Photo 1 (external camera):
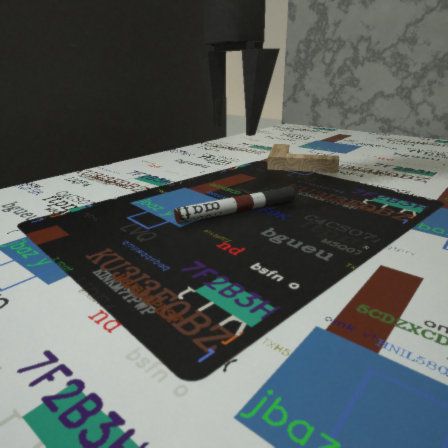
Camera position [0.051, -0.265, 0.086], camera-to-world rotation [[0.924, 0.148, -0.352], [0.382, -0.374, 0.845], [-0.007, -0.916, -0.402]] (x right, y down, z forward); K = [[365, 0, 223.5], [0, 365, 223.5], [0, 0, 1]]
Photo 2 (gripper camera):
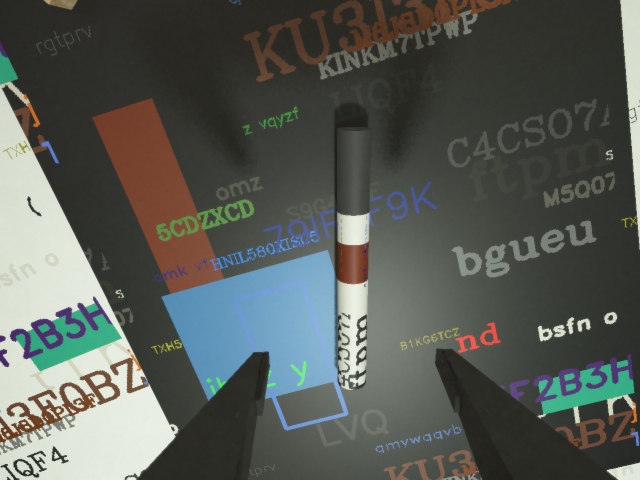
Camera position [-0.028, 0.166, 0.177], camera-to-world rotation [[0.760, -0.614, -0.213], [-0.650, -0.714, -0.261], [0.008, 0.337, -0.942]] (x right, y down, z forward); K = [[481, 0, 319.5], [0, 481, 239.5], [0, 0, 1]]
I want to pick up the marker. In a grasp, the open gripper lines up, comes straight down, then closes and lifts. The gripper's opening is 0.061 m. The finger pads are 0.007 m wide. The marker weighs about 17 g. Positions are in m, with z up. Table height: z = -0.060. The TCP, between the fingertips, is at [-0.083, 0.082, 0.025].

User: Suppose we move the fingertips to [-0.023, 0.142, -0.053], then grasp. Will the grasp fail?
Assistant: Yes.

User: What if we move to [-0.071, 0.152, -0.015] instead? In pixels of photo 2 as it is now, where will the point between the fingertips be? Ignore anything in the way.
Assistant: [258, 171]

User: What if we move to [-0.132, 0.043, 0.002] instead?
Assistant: [319, 445]
